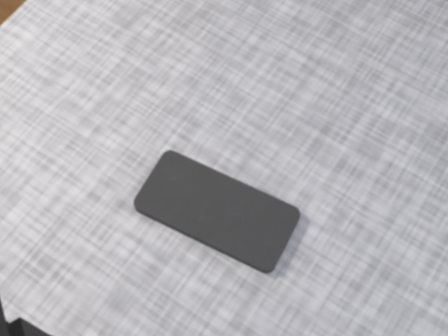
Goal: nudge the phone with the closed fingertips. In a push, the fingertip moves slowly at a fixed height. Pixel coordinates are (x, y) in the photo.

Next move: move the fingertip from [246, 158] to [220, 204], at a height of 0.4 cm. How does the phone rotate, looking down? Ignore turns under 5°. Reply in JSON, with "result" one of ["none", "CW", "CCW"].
{"result": "none"}
